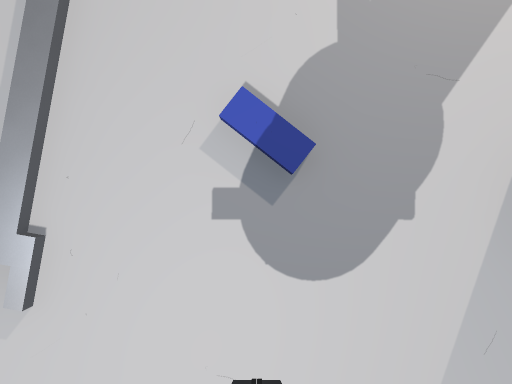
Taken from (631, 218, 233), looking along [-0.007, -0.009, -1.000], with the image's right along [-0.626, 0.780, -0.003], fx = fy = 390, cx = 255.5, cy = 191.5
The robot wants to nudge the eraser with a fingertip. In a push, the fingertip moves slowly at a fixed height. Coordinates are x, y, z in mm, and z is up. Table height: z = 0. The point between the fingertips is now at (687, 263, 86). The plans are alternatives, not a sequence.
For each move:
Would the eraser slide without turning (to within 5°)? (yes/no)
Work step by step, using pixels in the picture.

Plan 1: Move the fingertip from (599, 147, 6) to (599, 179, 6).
Center of mass: (267, 131)
Path: (196, 78) to (240, 112)
Looking along the push, its line passes 1 mm right of the center of mass.
That leaves almost no lever to turn it.
Answer: yes

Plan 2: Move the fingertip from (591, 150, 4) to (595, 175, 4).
Center of mass: (267, 131)
Path: (209, 71) to (239, 102)
The line of the push goes through the center of mass.
That leaves almost no lever to turn it.
Answer: yes

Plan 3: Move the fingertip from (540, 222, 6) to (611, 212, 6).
Center of mass: (267, 131)
Path: (360, 78) to (270, 163)
Looking along the push, its line passes 15 mm left of the center of mass.
Pushing on the left turns it clockwise.
Answer: no

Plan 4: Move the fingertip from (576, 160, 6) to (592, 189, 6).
Center of mass: (267, 131)
Path: (238, 61) to (261, 113)
Looking along the push, its line passes 1 mm left of the center of mass.
The fingertip meets that side 60° from head-on, so it slides along it, and the force ends up right of the center of mass.
That turns it counterclockwise.
Answer: no

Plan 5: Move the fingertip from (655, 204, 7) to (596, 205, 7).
Center of mass: (267, 131)
Path: (212, 214) to (277, 136)
Looking along the push, its line passes 6 mm right of the center of mass.
Pushing on the right turns it counterclockwise.
Answer: no
